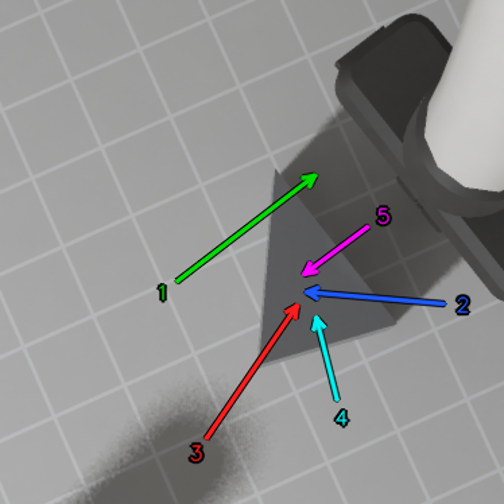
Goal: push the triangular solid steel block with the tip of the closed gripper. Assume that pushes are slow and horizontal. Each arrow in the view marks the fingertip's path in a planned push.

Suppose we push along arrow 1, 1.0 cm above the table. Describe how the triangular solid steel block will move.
It slides, and turns clockwise by about 35° (seen from above).
